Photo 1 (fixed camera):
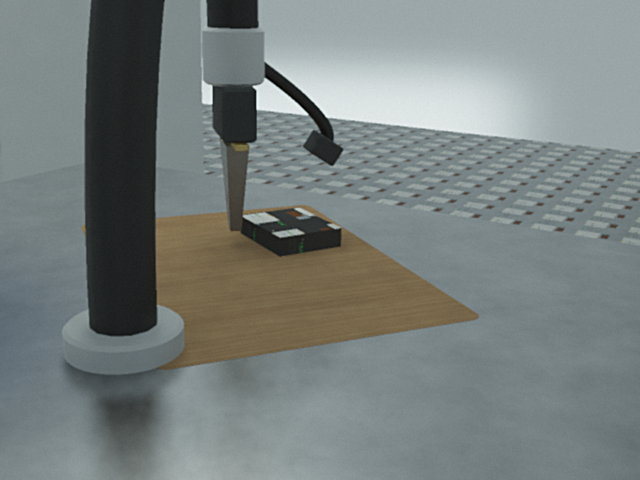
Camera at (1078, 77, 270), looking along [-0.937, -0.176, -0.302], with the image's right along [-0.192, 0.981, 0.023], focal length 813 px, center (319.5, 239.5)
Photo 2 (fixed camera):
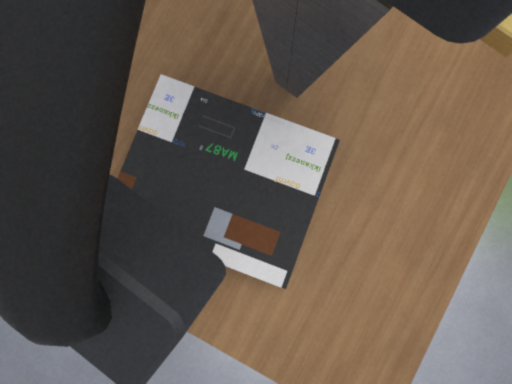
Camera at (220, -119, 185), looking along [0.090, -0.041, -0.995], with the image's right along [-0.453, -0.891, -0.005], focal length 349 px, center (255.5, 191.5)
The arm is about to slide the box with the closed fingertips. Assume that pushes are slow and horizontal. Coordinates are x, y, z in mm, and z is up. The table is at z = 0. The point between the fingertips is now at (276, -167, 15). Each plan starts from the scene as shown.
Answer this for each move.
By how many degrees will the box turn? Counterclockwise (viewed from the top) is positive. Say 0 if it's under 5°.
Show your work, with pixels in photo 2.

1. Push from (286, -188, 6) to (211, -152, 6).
Center of mass: (223, 181)
Path: (317, 56) to (324, 212)
Looking along the push, its line passes 51 mm left of the center of mass.
Pushing on the left turns it clockwise.
Answer: -34

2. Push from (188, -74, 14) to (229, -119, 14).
Center of mass: (223, 181)
Path: (204, 329) to (250, 209)
Looking along the push, its line passes 18 mm right of the center of mass.
Pushing on the right turns it counterclockwise.
Answer: 18

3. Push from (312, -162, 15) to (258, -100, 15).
Center of mass: (223, 181)
Path: (250, 26) to (188, 175)
Looking along the push, its line passes 16 mm right of the center of mass.
Pushing on the right turns it counterclockwise.
Answer: 25

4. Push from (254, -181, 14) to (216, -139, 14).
Center of mass: (223, 181)
Path: (337, 108) to (298, 215)
Looking along the push, its line passes 41 mm left of the center of mass.
Pushing on the left turns it clockwise.
Answer: -34

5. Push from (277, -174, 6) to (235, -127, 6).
Center of mass: (223, 181)
Path: (301, 82) to (259, 193)
Looking along the push, its line passes 19 mm left of the center of mass.
Pushing on the left turns it clockwise.
Answer: -29

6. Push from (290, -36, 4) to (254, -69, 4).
Center of mass: (223, 181)
Path: (56, 179) to (141, 211)
Looking along the push, its line passes 29 mm right of the center of mass.
Pushing on the right turns it counterclockwise.
Answer: 11
